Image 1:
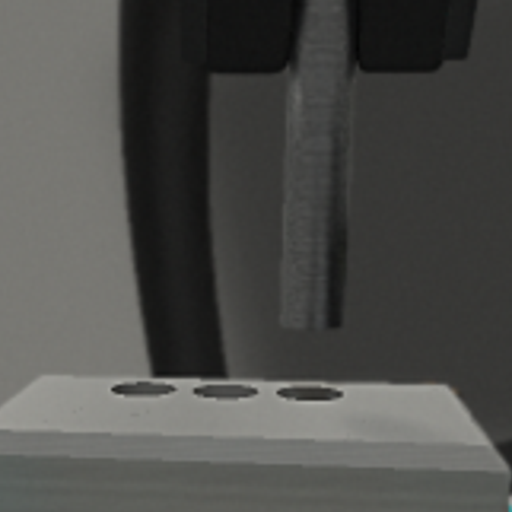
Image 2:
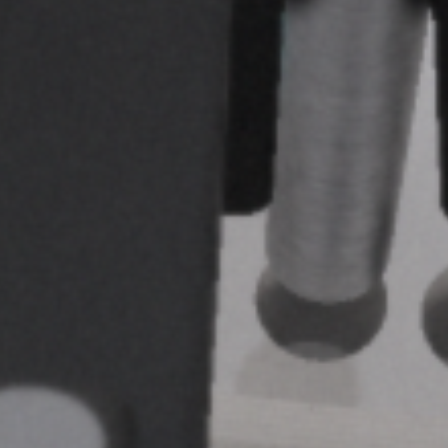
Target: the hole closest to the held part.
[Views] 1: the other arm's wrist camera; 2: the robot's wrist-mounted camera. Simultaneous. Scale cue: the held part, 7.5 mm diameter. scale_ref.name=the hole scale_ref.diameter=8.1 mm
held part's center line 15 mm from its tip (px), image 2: [341, 127]
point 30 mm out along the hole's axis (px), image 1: [319, 131]
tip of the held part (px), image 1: [312, 325]
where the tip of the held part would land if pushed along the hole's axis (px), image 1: [309, 393]
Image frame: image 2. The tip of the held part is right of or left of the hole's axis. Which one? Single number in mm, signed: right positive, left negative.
0.0
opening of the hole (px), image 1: [309, 393]
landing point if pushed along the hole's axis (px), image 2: [321, 299]
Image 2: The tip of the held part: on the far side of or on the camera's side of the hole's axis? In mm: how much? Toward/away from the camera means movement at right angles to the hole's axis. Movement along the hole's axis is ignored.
0.0 mm
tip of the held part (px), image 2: [328, 243]
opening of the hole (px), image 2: [321, 299]
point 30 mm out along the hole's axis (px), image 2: [347, 69]
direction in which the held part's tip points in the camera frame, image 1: [0.00, 0.96, 0.28]
